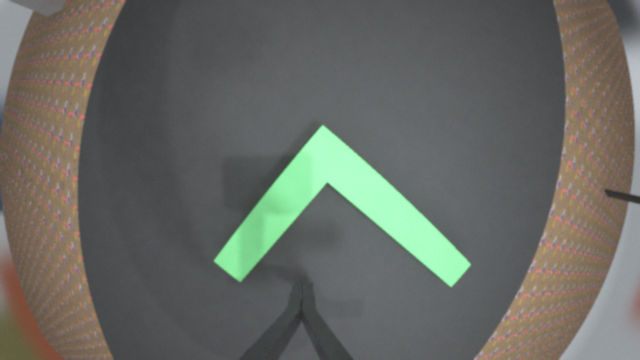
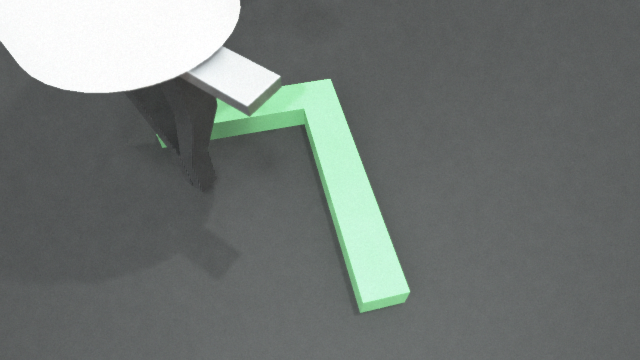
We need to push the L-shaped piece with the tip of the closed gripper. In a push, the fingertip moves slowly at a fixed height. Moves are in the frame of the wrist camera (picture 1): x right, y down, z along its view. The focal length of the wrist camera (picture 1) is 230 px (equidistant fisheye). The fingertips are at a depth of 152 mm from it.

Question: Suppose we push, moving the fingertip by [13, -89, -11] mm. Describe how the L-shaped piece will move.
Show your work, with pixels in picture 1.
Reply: The push goes from [303, 289] to [321, 162].
In picture 1, it goes mostly up.
The center of mass is at [350, 220].
The push's line passes left of the center of mass.
Pushing up, left of the center of mass, turns it clockwise.
Answer: It slides, and turns clockwise by about 15° (seen from above).

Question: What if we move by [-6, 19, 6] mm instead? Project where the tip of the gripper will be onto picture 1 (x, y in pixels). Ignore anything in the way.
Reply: [296, 306]

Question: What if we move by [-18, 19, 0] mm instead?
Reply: [280, 309]

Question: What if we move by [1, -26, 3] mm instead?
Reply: [304, 254]
